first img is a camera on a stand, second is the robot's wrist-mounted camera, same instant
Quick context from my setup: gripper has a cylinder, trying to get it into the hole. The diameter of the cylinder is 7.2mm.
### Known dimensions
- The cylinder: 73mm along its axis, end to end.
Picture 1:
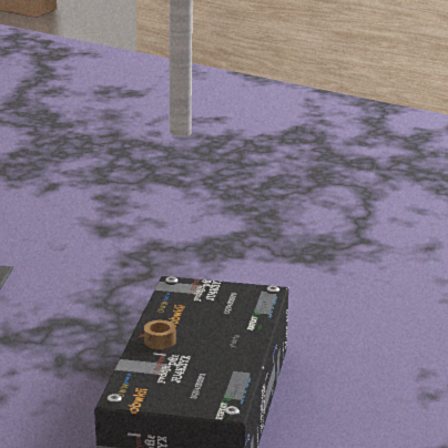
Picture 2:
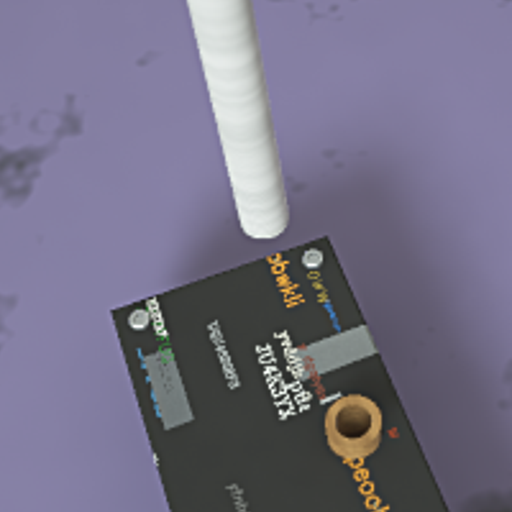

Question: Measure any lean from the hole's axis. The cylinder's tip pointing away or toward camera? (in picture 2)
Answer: away
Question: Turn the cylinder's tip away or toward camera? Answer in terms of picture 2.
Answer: toward
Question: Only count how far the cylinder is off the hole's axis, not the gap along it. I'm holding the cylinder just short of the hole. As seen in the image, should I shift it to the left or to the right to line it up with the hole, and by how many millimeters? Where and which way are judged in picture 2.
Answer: To the right, 9.7 mm
